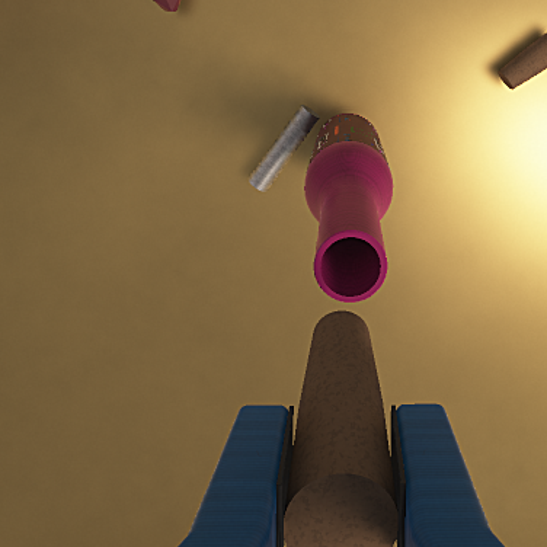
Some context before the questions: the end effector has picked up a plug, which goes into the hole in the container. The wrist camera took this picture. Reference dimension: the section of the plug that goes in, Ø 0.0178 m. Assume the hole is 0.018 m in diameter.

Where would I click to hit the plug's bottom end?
[341, 337]

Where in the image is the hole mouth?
[350, 267]

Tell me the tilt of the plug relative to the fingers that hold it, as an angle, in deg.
5

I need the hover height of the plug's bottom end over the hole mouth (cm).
1.9

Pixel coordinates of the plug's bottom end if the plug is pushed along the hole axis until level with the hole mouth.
[341, 295]

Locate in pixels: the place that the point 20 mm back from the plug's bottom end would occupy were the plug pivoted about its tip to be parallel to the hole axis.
[340, 397]

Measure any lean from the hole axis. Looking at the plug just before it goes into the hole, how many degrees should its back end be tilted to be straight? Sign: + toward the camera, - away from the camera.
+4°

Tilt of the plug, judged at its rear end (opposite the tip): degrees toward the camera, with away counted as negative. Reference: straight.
-4°

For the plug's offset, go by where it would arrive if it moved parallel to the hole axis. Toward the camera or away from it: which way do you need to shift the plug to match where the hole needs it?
Toward

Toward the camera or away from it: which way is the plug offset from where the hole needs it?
Away

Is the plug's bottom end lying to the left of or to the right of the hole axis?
Left

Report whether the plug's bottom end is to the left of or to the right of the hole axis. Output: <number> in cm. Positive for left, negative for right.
0.3
